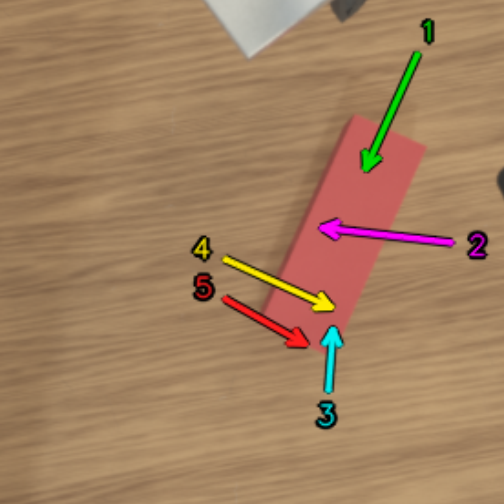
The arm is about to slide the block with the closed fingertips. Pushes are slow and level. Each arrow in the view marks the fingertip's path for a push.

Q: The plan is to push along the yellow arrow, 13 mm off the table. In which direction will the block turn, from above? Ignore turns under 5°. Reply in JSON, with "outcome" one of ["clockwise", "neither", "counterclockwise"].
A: {"outcome": "counterclockwise"}
